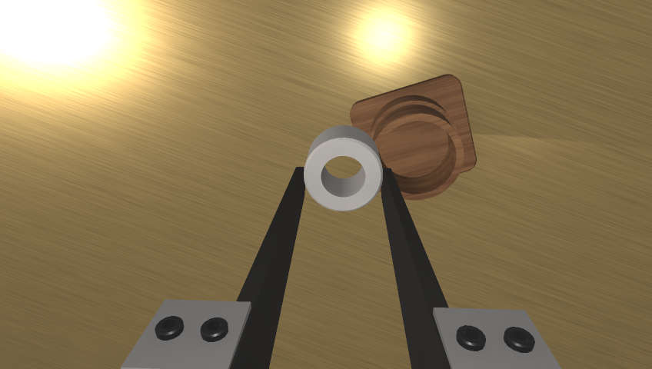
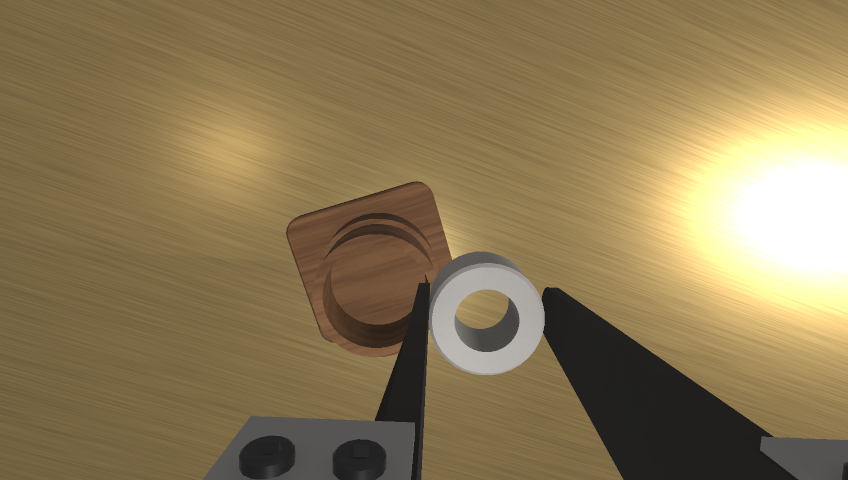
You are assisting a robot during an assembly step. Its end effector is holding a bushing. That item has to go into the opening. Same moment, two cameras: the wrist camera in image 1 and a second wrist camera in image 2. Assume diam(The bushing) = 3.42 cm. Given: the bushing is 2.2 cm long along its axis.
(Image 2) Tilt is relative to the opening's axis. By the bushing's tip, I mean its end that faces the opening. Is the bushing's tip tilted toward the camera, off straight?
No.
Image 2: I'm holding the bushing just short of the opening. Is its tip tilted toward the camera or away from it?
Away from the camera.
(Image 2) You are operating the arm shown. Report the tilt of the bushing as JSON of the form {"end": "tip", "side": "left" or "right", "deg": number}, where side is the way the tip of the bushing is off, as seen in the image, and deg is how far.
{"end": "tip", "side": "right", "deg": 5}
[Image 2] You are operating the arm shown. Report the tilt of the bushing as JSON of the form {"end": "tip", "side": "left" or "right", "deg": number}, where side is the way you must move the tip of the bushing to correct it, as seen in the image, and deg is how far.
{"end": "tip", "side": "left", "deg": 5}
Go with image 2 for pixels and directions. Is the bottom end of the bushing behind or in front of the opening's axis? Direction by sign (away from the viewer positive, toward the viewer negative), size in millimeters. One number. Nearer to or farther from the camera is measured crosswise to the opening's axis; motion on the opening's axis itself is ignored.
9.2
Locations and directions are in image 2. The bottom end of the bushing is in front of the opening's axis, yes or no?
no
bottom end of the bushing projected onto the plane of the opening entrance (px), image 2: (477, 296)
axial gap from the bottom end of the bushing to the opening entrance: 5.7 mm
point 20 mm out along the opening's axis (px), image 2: (375, 315)
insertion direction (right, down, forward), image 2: [-0.07, -0.17, 0.98]
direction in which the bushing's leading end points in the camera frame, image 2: [0.03, -0.14, 0.99]
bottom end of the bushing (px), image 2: (480, 301)
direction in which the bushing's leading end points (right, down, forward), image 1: [0.05, -0.39, 0.92]
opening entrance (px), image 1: (416, 158)
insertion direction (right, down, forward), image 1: [0.14, -0.36, 0.92]
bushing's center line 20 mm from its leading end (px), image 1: (343, 175)
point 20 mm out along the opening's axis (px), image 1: (420, 172)
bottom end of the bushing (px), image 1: (343, 160)
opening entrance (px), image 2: (376, 297)
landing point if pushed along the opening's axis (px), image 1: (344, 156)
